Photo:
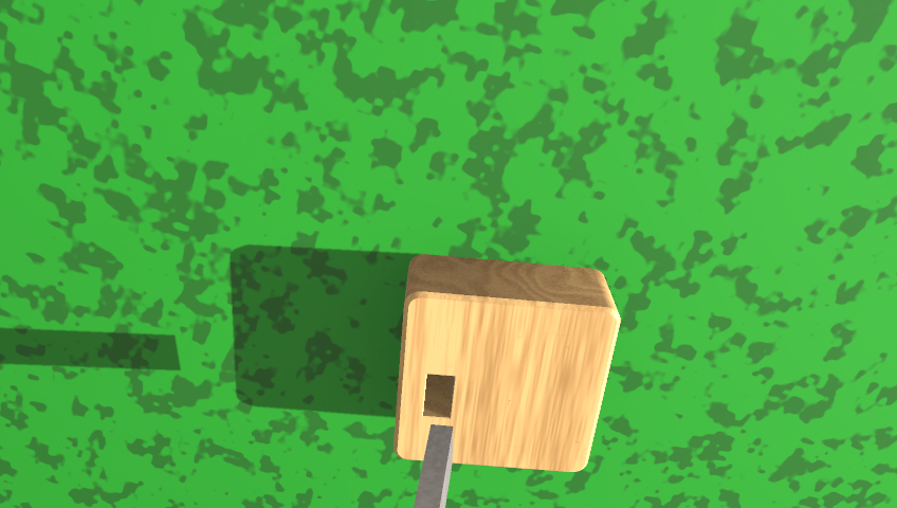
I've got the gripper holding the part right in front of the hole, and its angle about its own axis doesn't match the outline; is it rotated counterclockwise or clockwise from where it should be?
It's rotated 4° counterclockwise from where it should be.
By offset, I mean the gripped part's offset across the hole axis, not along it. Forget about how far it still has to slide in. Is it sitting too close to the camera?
No
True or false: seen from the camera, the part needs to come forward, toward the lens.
True
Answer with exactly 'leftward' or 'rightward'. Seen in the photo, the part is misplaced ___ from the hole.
rightward
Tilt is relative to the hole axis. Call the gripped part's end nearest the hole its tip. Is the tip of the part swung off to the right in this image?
Yes.
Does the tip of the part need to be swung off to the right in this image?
No.
